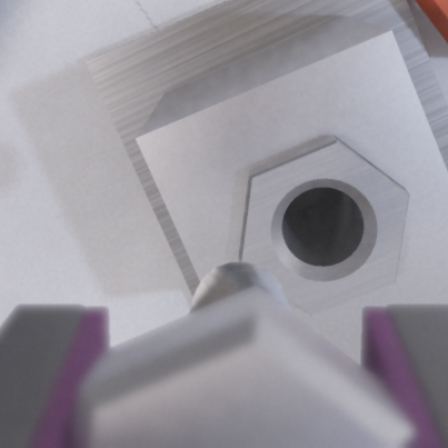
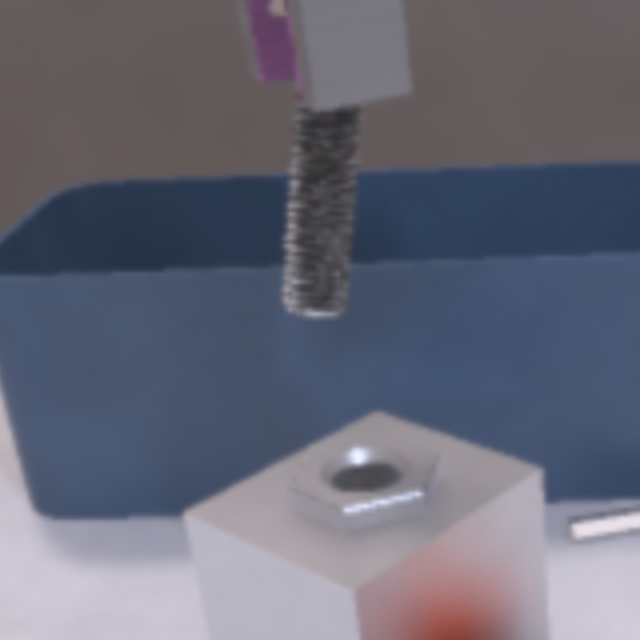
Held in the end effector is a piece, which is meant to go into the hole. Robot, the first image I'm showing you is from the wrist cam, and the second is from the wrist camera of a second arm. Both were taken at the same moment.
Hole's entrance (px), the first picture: (324, 230)
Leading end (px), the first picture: (240, 307)
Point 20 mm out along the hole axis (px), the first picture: (339, 273)
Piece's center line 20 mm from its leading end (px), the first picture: (239, 343)
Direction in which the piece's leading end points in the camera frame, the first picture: [0.01, 0.04, 1.00]
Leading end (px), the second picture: (314, 307)
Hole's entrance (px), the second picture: (365, 469)
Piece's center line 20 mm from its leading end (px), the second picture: (322, 199)
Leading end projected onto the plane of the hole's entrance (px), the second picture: (332, 443)
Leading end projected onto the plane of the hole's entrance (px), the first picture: (239, 239)
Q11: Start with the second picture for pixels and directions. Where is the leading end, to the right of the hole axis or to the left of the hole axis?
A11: Left
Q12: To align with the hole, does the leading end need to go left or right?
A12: Right
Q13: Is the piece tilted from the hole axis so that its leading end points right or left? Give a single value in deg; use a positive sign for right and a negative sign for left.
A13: -11
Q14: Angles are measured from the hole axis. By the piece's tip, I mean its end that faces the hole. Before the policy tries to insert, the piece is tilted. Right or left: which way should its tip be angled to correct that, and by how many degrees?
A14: Right, 11 degrees
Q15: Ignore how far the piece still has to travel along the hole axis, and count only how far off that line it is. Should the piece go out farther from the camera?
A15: No
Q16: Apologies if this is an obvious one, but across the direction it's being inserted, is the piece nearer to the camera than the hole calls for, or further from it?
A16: further
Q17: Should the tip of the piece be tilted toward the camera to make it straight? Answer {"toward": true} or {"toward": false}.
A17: {"toward": false}
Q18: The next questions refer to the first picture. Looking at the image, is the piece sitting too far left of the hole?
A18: Yes
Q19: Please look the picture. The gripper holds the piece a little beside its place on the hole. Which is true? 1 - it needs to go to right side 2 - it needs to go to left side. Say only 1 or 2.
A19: 1
